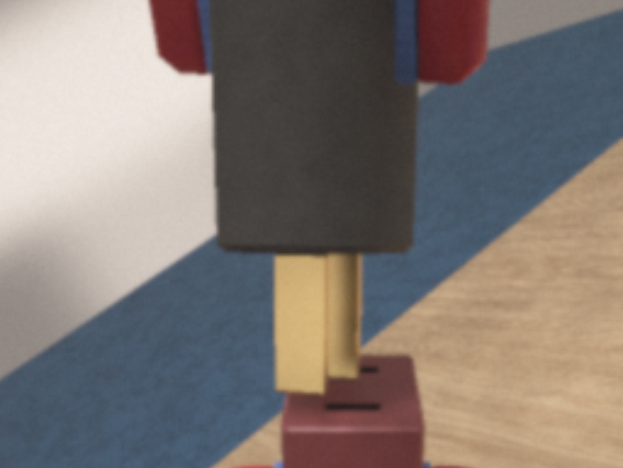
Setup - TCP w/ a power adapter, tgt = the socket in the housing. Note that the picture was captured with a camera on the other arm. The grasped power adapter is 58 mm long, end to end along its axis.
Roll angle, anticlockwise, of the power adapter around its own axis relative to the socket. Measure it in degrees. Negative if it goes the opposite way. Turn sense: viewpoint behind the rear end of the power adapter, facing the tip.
-18.3
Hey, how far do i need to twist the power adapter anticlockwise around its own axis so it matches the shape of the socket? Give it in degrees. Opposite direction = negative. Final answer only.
18.3
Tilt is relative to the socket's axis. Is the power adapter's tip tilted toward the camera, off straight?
Yes.
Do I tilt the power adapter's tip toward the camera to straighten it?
No.
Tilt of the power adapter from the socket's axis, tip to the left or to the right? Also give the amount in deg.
Left, 1.0°
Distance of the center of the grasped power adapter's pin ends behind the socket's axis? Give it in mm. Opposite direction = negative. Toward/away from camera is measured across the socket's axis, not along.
-3.4
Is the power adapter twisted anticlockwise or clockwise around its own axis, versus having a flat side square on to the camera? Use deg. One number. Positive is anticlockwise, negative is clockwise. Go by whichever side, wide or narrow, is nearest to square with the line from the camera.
-20.4
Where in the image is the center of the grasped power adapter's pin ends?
(320, 385)
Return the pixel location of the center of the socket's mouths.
(352, 387)
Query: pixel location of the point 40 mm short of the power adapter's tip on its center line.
(320, 44)
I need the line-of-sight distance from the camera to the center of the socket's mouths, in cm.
11.3 cm
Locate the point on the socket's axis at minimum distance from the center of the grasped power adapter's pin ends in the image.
(352, 375)
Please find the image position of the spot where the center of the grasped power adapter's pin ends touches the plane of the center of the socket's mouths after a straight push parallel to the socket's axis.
(320, 397)
